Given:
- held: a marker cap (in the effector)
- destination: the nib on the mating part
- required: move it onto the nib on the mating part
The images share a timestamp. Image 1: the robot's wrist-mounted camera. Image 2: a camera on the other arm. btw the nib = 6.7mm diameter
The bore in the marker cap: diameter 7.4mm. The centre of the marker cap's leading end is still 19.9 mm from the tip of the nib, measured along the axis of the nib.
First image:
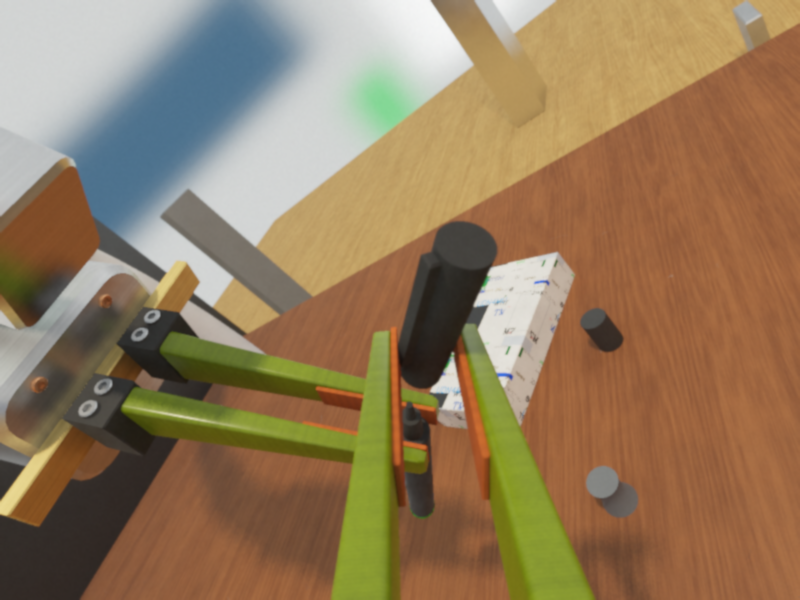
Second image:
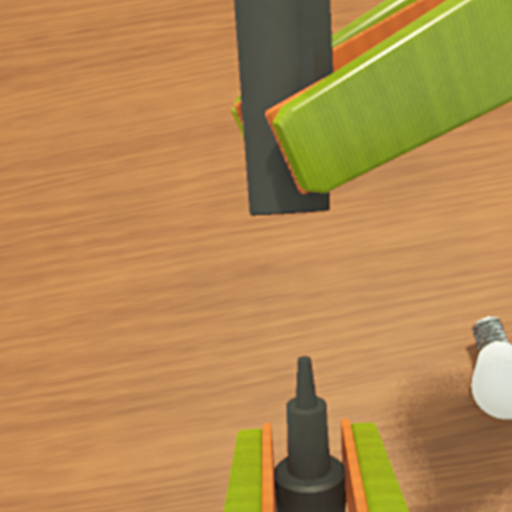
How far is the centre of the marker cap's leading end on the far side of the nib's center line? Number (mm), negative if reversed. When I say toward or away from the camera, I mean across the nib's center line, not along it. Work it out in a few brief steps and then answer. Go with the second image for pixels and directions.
The second image: leading end at (289, 213), nib at (304, 358)
The first image: leading end at (420, 369), nib at (409, 404)
Let g be the gap along the axis, d the offset away from the second image's camera, and s the offset to the right in the second image
s ≈ -1.0 mm
In the second image it looks 19.7 mm out along the axis: 0.91 g + 0.42 d = 19.7
In the first image it looks 3.9 mm across the axis (right is positive): 0.93 d - 0.37 s = 3.9
Solving: g = 19.9 mm, d = 3.8 mm
Final answer: 3.8
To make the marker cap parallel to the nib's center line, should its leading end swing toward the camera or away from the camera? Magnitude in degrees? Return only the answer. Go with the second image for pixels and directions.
Away, 12°
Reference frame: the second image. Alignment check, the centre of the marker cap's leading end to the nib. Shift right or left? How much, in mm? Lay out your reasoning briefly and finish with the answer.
Leading end at (289, 213), nib at (304, 358)
Gap along the axis ≈ 19.9 mm
Pushed straight on, it lands at (296, 348)
Its miss has a component of 7.2 px left
Scale that way ≈ 6.88 px/mm
Offset = 7.2 / 6.88 = 1.0 mm
Final answer: Right, 1.0 mm
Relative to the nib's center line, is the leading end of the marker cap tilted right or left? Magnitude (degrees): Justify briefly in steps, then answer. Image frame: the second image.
Leading end at (289, 213)
20 mm back along its center line: (280, 53)
If it were straight, that would be at (281, 50)
The difference has a component of 1.7 px left
At about 7.98 px/mm, that's 1.7 / 7.98 = 0.2 mm
Its rear end leans asin(0.2 / 20) = 1° that way, so its leading end points right
Final answer: Right, 1°
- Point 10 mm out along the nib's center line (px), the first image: (407, 388)
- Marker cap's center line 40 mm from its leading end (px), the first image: (457, 269)
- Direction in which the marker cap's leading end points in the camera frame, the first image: [-0.14, 0.58, 0.80]
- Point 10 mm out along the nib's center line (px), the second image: (301, 292)
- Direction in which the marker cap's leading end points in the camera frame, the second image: [0.06, 0.97, 0.25]
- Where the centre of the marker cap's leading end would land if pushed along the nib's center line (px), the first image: (423, 404)
